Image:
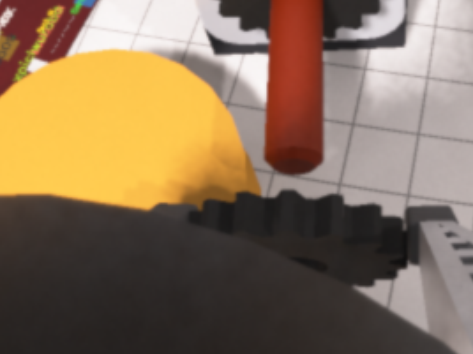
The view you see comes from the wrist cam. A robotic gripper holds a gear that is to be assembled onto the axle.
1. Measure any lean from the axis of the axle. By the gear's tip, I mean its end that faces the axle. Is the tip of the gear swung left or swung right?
It's swung right.

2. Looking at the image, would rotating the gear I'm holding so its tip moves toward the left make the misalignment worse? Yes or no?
No

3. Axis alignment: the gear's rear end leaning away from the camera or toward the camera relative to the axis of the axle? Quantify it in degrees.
toward, 1°

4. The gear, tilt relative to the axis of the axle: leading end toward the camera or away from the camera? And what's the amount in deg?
away, 1°

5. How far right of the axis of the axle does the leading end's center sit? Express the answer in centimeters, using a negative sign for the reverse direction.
0.1

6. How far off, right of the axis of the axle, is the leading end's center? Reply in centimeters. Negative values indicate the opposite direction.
0.1
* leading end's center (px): (296, 230)
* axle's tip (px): (293, 167)
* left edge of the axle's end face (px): (272, 166)
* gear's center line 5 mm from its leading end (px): (295, 254)
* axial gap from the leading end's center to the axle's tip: 1.4 cm
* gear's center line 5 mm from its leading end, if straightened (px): (296, 254)
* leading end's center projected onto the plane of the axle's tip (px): (297, 167)
